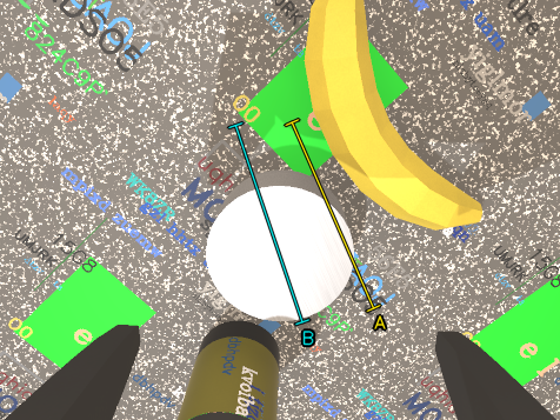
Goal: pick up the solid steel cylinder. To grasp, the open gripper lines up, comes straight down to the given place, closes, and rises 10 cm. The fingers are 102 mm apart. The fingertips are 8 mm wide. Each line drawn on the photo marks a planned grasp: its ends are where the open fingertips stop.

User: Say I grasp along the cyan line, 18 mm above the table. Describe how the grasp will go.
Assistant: It's held firmly, and lifts cleanly.
